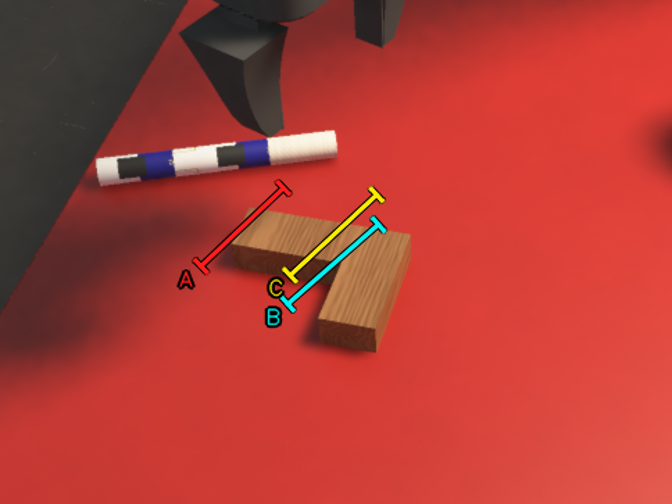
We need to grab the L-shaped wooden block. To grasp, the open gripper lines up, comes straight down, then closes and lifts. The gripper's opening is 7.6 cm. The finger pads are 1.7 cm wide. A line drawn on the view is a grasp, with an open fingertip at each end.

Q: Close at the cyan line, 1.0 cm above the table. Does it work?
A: Yes
